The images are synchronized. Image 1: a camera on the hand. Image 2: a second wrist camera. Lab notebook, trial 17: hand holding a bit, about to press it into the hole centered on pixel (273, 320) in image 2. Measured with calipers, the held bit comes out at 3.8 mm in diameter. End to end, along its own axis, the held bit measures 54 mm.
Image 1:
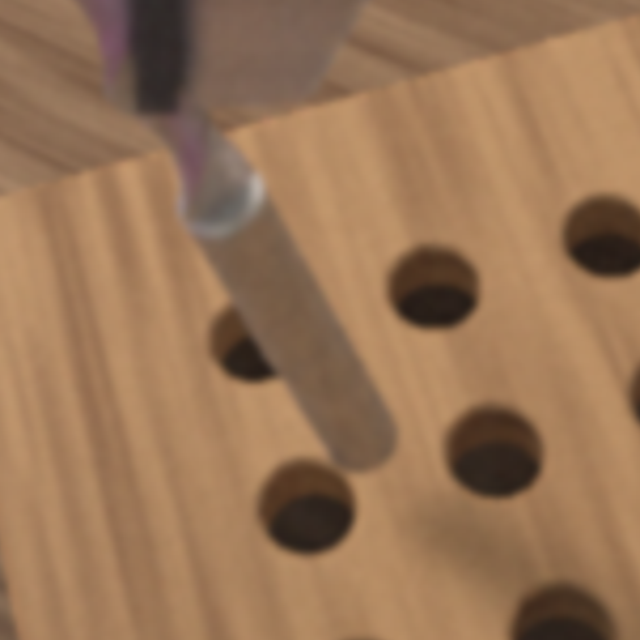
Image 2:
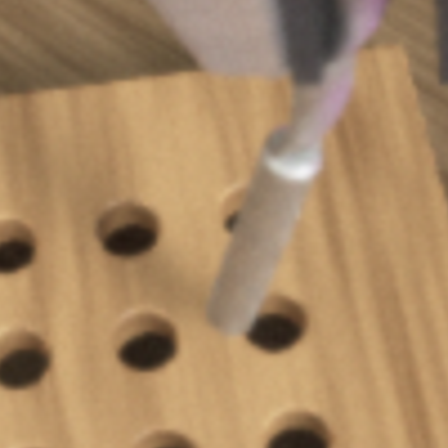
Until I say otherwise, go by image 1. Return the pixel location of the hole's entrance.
(308, 506)
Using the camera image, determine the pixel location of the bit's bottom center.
(364, 441)
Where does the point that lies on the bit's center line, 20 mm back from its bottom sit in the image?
(248, 246)
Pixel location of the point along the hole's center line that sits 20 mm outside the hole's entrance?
(269, 313)
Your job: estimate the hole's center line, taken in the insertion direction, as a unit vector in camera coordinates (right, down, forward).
[0.13, 0.62, 0.77]
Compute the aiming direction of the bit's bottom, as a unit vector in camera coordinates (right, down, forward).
[0.32, 0.59, 0.74]
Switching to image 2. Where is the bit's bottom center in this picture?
(229, 315)
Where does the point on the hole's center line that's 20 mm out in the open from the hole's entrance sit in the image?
(273, 190)
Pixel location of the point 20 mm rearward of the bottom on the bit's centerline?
(279, 184)
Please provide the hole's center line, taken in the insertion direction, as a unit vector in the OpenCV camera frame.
[-0.10, 0.63, 0.77]
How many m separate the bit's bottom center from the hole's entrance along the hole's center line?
0.0037 m
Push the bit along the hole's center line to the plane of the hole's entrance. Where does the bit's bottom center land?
(230, 336)
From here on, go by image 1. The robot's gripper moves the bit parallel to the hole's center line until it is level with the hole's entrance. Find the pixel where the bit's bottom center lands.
(368, 473)
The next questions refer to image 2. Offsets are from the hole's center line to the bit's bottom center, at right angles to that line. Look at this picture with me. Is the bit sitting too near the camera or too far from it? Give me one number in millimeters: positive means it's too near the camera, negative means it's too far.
+1.3 mm
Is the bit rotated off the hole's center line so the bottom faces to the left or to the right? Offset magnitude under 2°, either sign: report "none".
Left
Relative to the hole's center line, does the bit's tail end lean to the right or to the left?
Right
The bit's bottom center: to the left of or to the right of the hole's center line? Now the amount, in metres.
0.0033 m left
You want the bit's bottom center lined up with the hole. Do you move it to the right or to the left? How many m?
0.0033 m right
